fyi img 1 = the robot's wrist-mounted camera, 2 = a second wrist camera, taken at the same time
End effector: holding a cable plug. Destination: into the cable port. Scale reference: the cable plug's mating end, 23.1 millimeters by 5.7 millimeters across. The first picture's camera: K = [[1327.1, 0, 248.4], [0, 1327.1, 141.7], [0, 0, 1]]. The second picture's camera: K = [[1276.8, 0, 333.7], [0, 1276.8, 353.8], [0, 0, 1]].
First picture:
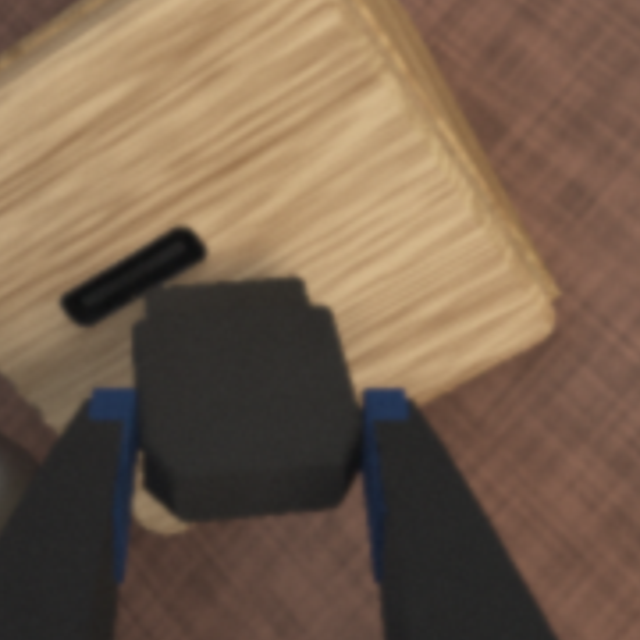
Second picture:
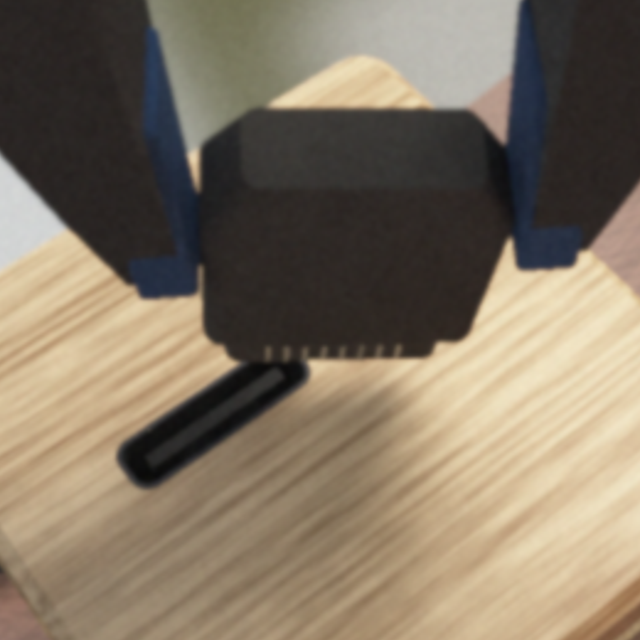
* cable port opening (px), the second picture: (214, 413)
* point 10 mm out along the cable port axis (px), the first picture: (127, 314)
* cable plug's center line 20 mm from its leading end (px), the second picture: (345, 249)
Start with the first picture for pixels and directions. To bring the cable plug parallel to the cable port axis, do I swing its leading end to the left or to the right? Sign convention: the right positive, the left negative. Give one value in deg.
+7.9
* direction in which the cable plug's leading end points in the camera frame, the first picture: [-0.13, -0.53, 0.84]
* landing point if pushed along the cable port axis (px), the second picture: (334, 380)
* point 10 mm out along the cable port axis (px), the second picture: (202, 370)
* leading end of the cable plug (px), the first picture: (224, 295)
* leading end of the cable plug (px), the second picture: (329, 337)
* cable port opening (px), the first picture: (132, 277)
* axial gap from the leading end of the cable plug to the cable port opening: 9.8 mm
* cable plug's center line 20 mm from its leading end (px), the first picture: (242, 392)
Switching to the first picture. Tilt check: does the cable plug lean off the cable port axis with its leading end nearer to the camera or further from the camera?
nearer
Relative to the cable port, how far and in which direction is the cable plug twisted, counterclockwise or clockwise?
It's twisted 34.2° clockwise.
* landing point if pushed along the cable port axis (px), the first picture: (225, 259)
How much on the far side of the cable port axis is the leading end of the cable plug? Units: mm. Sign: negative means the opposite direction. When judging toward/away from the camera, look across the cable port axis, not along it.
-4.4
